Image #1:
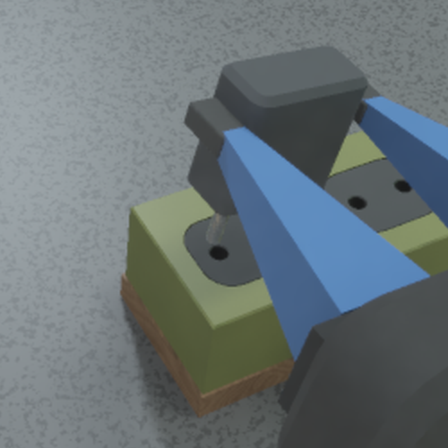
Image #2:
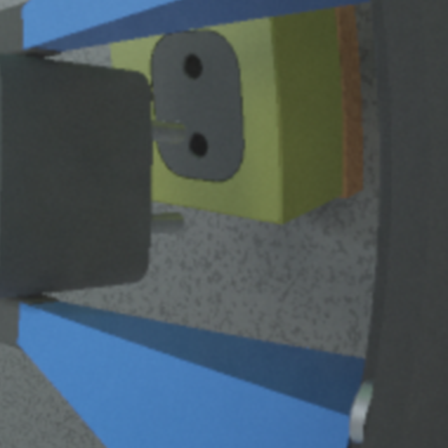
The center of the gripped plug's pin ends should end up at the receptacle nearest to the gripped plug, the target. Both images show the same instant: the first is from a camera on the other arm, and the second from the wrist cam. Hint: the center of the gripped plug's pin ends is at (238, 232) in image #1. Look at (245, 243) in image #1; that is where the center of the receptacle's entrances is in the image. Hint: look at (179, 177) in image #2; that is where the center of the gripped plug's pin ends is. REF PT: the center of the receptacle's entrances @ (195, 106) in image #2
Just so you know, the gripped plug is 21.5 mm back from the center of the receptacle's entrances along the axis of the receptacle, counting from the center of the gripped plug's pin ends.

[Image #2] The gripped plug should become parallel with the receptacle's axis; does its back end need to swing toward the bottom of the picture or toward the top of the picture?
down
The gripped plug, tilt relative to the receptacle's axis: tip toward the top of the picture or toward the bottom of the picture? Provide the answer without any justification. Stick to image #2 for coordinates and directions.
down
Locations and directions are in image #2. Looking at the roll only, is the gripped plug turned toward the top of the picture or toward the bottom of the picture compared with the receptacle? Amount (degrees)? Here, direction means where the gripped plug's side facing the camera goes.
5° up
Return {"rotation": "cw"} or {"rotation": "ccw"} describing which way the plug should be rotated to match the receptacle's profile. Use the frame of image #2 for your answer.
{"rotation": "cw"}
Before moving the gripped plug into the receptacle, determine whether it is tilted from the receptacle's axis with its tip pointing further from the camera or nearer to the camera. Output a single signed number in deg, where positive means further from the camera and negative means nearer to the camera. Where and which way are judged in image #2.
2
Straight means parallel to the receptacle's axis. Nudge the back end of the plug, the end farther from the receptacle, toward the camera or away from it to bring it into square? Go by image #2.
Away from it
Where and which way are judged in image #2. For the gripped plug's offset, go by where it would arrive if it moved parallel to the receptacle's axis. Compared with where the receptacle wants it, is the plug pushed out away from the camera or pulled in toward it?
Pulled in
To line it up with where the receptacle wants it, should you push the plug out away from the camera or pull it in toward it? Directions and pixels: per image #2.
Push out
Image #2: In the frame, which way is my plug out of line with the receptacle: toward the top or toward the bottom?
bottom
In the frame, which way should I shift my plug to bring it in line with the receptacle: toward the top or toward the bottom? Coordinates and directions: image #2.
top
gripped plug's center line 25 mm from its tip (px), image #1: (263, 166)
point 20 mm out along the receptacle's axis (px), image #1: (253, 198)
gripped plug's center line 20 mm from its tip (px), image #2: (116, 176)
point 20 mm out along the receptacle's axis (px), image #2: (143, 117)
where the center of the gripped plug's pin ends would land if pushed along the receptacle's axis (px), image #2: (234, 160)
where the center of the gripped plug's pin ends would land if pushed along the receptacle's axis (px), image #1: (230, 280)
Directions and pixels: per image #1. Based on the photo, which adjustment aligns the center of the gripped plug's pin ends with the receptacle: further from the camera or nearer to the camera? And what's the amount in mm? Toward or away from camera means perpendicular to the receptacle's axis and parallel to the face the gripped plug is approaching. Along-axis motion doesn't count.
16.4 mm further
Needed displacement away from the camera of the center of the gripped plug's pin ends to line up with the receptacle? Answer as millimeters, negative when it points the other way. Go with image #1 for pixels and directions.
16.4
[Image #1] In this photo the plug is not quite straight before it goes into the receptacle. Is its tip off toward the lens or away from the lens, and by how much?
Toward the lens, 7°
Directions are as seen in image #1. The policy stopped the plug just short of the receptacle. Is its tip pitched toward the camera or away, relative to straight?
Its tip is pitched toward the camera.
